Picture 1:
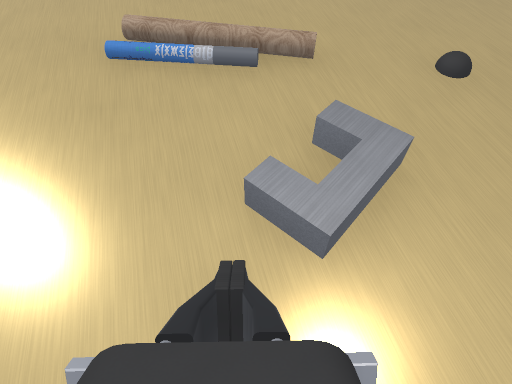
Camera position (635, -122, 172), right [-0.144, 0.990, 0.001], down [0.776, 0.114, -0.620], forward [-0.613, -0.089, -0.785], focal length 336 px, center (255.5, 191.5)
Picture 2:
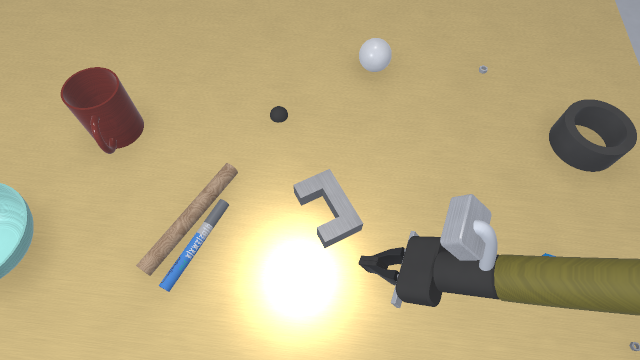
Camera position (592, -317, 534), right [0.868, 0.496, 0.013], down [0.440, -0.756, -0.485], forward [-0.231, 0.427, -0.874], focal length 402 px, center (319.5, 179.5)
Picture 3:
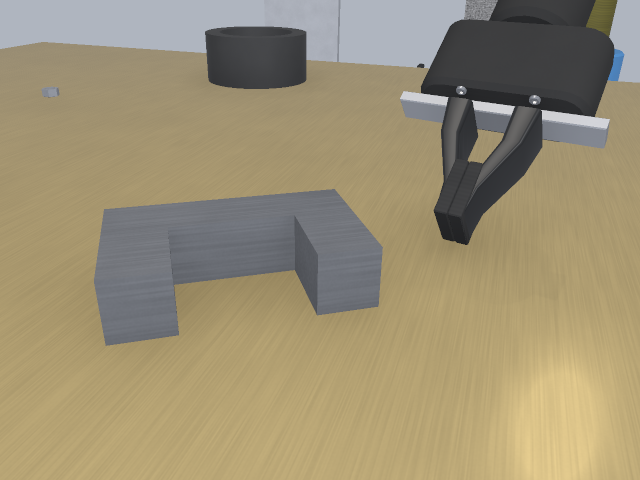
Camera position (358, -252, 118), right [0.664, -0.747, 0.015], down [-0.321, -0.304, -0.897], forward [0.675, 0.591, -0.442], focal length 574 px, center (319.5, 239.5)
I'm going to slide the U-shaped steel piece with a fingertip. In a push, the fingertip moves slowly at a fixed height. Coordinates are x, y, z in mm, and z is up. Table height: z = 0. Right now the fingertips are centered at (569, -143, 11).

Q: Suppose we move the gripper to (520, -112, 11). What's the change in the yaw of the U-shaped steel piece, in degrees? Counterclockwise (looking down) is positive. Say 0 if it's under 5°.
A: 0

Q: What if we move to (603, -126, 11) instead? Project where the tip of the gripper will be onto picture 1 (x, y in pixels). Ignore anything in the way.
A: (257, 362)

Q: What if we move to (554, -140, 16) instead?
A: (245, 254)

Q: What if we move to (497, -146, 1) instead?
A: (250, 186)

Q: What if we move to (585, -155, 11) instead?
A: (204, 312)

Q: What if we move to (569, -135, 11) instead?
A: (249, 286)
